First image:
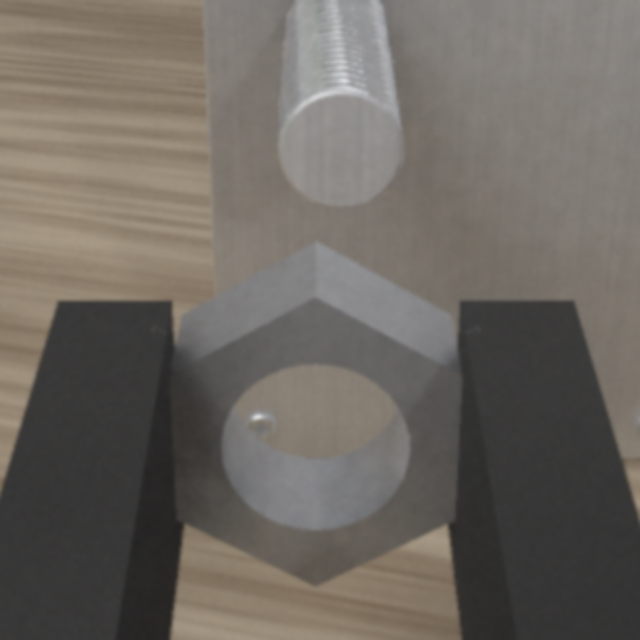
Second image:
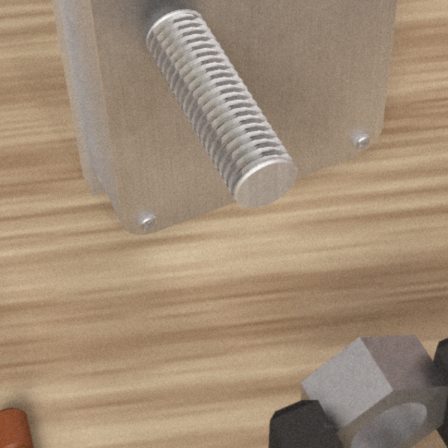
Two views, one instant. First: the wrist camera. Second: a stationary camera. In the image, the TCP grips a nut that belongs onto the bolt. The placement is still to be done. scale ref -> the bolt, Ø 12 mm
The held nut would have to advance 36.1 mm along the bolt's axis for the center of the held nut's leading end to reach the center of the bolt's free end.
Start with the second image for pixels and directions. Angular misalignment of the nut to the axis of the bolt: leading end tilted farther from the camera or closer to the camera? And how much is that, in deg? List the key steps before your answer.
Leading end at (356, 376)
10 mm back along its center line: (388, 429)
If it were straight, that would be at (388, 430)
The difference has a component of 1.3 px closer to the camera
At about 2.53 px/mm, that's 1.3 / 2.53 = 0.5 mm
Its rear end leans asin(0.5 / 10) = 3° that way, so its leading end points farther from the camera
Final answer: farther, 3 degrees
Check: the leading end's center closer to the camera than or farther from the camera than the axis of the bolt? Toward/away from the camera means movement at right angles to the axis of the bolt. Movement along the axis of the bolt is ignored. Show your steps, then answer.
The second image: leading end at (356, 376), bolt at (267, 185)
The first image: leading end at (316, 383), bolt at (341, 151)
Let g be the gap along the axis, d the offset away from the second image's camera, and s the offset to the right in the second image
s ≈ -3.4 mm
In the second image it looks 31.9 mm out along the axis: 0.83 g + 0.55 d + 0.01 s = 31.9
In the first image it looks 16.5 mm out along the axis: 0.35 g + 0.9 d - 0.25 s = 16.5
Solving: g = 36.3 mm, d = 3.3 mm
Final answer: farther
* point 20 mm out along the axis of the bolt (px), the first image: (343, 240)
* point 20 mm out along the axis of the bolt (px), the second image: (322, 276)
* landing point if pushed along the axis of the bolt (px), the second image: (255, 205)
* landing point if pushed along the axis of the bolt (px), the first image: (317, 194)
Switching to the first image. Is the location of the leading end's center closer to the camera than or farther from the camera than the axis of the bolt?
farther
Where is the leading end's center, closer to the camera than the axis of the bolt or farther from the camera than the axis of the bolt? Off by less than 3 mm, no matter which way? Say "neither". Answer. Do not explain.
farther
